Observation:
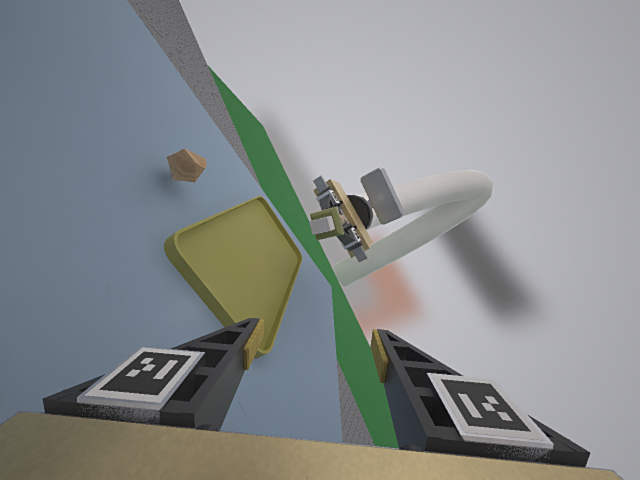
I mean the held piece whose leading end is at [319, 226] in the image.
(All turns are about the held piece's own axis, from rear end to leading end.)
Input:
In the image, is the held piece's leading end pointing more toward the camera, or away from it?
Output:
Toward
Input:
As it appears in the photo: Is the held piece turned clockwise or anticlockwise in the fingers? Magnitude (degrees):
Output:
Clockwise, 16 deg
